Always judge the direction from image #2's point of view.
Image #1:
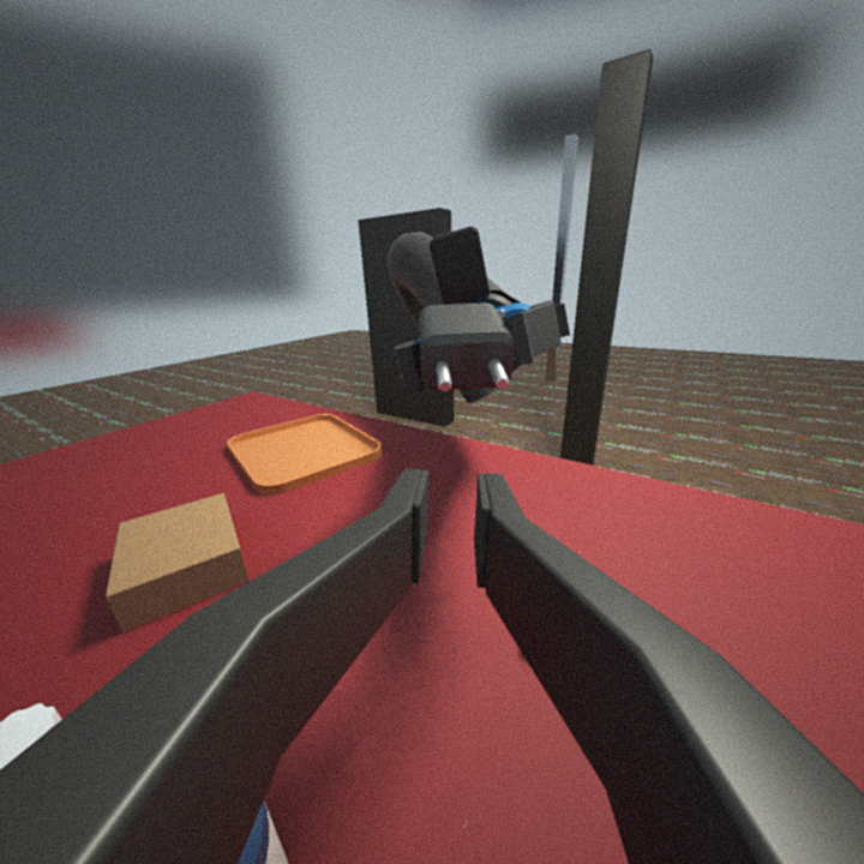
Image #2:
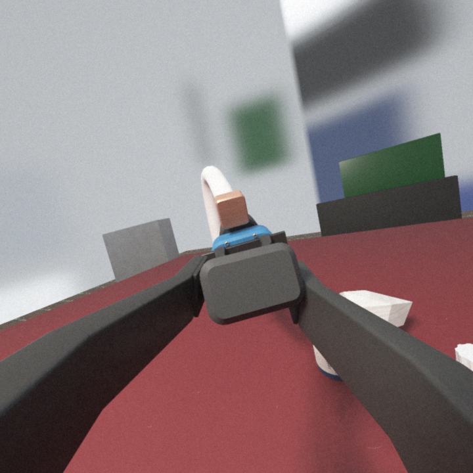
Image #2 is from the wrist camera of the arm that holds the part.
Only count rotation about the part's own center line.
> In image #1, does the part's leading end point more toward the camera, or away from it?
toward
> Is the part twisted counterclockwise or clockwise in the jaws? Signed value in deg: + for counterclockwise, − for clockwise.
17
